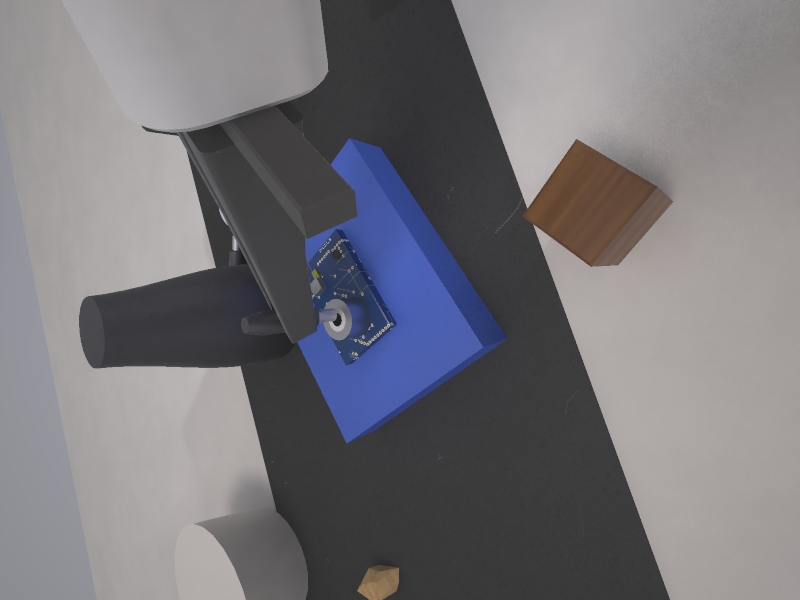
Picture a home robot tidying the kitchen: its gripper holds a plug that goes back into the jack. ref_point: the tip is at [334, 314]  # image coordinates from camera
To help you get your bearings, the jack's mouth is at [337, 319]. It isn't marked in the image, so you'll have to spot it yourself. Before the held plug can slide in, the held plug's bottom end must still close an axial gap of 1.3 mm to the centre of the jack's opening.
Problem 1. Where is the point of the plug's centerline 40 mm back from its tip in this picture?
[246, 325]
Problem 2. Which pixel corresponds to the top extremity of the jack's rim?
[336, 312]
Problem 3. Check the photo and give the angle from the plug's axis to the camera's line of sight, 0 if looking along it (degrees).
53°
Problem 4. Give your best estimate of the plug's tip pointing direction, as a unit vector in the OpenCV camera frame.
[0.69, -0.08, 0.72]
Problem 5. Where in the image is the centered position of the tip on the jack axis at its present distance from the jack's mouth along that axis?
[334, 319]
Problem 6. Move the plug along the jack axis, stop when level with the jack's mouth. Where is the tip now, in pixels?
[336, 314]
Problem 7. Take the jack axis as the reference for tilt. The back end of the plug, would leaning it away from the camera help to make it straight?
No
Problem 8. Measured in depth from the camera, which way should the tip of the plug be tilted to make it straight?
Away from the camera
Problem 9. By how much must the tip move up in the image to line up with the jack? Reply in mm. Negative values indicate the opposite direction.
-2.4
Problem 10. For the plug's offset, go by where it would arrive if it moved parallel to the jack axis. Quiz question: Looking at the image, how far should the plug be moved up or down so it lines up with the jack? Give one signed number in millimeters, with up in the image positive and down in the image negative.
-2.4 mm
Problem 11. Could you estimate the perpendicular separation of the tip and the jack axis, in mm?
2.4 mm
